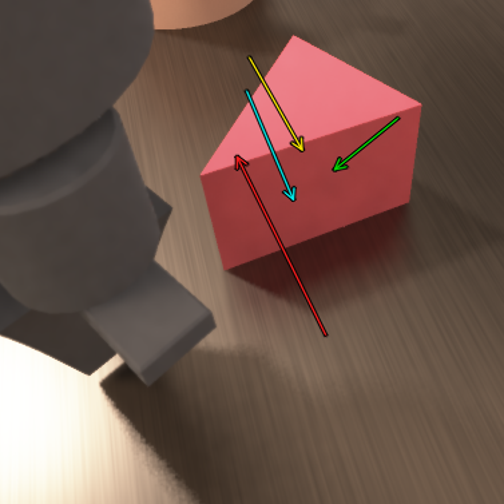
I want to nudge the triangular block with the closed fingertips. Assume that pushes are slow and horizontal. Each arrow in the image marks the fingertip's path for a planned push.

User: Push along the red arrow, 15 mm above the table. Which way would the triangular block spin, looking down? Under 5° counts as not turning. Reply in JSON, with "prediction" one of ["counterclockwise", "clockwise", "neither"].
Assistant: {"prediction": "clockwise"}
